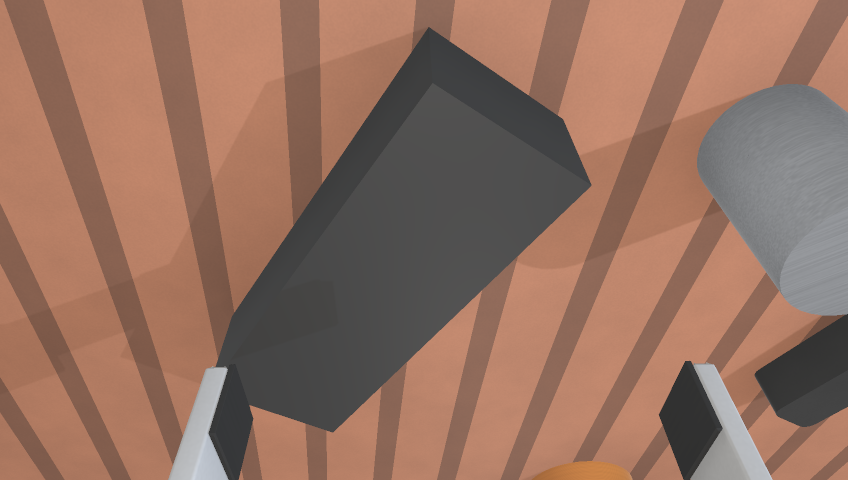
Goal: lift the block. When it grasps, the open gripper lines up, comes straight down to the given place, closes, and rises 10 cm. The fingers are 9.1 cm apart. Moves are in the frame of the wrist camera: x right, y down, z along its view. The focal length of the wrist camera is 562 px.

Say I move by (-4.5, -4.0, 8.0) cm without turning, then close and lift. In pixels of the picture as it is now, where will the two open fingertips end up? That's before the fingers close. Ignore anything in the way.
(189, 217) and (446, 216)

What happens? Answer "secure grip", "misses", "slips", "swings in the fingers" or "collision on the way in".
collision on the way in
